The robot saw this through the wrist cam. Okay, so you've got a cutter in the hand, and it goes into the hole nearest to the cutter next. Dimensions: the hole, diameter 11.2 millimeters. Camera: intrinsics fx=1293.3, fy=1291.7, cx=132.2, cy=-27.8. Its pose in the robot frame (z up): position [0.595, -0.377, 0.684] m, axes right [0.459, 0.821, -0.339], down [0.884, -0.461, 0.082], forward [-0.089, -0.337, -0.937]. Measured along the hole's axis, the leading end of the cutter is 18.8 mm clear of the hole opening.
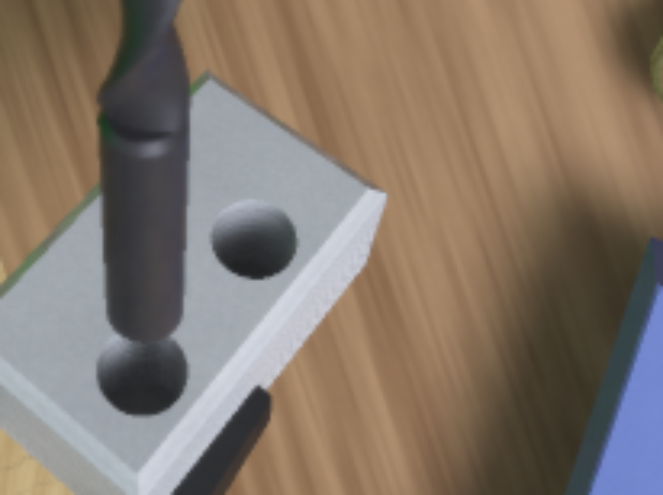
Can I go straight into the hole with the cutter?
Not yet. Tilt the cutter's rear end 7.9 degrees toward the viewer, pivoting on its leading end. Then push it straight in.
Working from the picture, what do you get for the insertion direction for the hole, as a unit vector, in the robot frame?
[0.46, -0.54, -0.70]
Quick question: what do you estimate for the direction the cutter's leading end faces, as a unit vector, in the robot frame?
[0.56, -0.56, -0.61]
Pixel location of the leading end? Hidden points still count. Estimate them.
[144, 311]
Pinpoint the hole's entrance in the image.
[142, 370]
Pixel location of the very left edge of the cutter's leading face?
[113, 311]
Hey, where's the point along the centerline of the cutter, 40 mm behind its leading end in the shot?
[143, 77]
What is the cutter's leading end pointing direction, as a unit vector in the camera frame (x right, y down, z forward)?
[0.01, 0.71, 0.71]
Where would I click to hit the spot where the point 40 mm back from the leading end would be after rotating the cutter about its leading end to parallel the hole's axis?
[146, 129]
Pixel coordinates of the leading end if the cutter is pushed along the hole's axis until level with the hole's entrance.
[144, 371]
